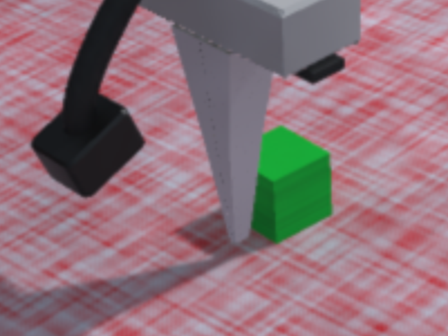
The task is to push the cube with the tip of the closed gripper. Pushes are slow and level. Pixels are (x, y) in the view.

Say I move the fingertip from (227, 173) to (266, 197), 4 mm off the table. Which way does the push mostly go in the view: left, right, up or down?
right

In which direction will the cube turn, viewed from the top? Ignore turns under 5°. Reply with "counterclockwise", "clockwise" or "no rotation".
no rotation
